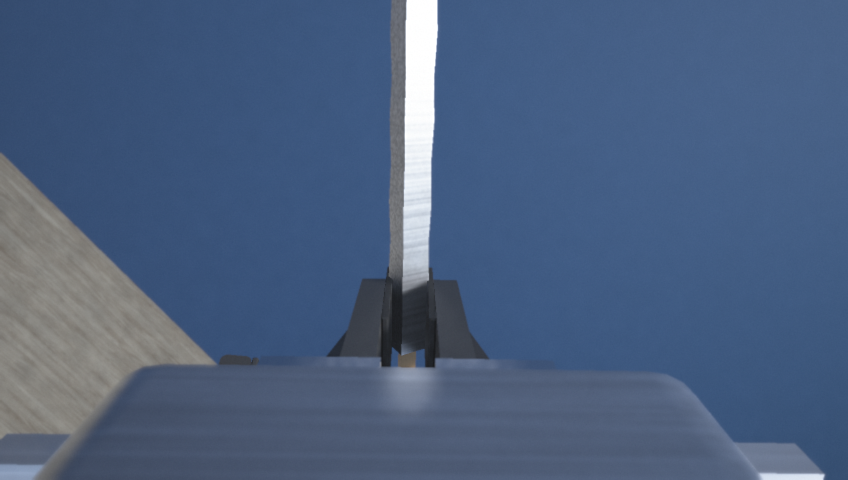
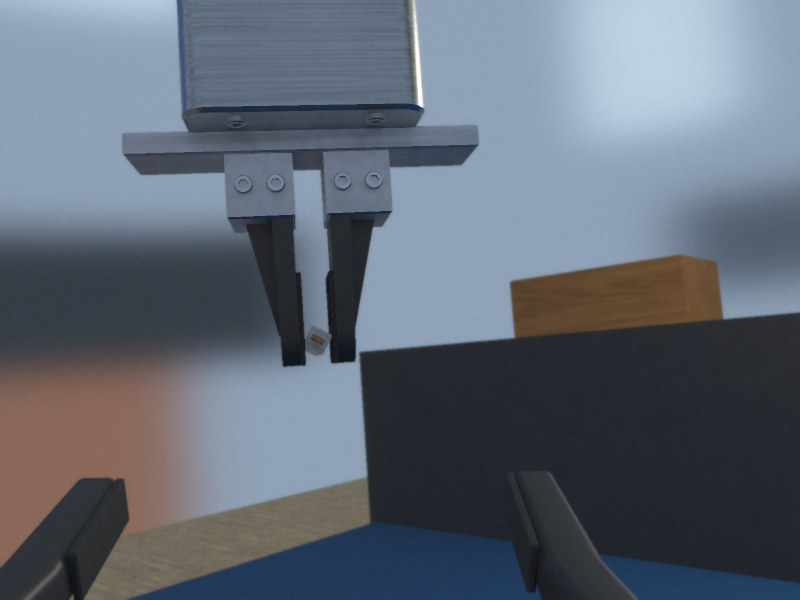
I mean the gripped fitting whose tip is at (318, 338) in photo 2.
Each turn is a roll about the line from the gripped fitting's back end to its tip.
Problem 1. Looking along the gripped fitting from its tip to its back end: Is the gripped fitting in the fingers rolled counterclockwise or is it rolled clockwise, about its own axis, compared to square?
clockwise
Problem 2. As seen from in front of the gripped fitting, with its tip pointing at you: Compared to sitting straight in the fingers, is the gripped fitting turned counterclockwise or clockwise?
clockwise
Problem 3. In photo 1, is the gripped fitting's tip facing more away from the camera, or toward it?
away
